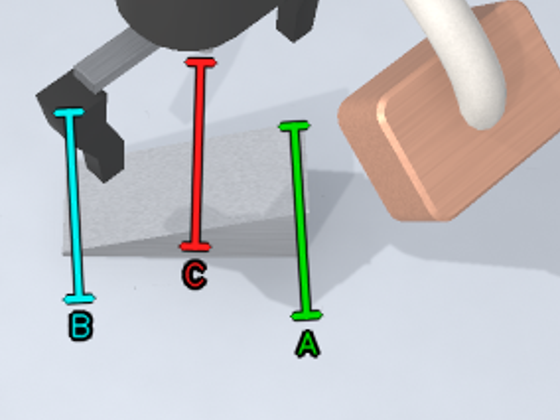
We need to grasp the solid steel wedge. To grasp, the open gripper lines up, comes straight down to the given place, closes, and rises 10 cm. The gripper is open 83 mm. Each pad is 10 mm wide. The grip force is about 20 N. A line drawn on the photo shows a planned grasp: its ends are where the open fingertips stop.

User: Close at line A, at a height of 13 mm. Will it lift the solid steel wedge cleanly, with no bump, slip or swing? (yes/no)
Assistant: yes
